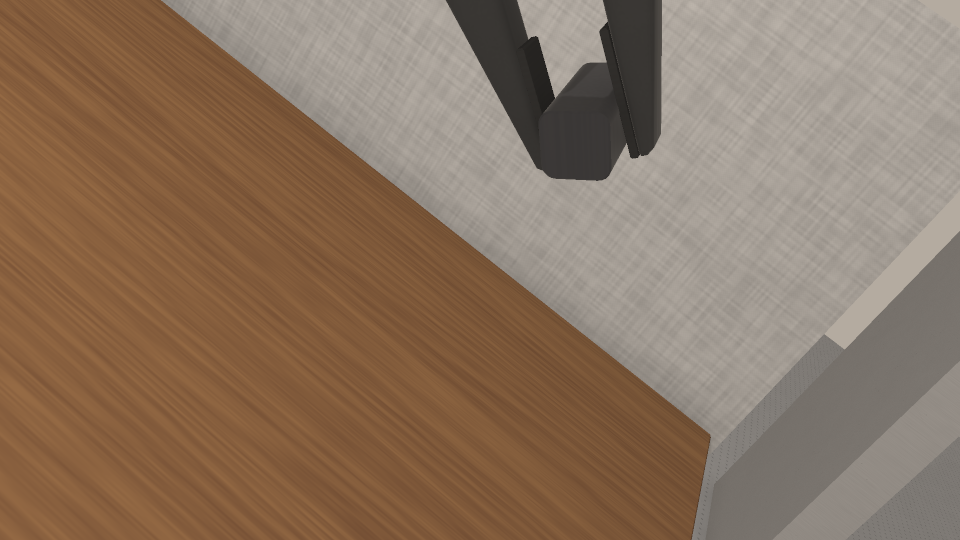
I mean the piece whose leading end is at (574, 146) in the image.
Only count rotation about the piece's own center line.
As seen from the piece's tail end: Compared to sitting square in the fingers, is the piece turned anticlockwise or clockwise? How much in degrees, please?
13° anticlockwise

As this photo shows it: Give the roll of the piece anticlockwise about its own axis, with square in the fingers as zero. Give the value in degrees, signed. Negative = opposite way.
-13
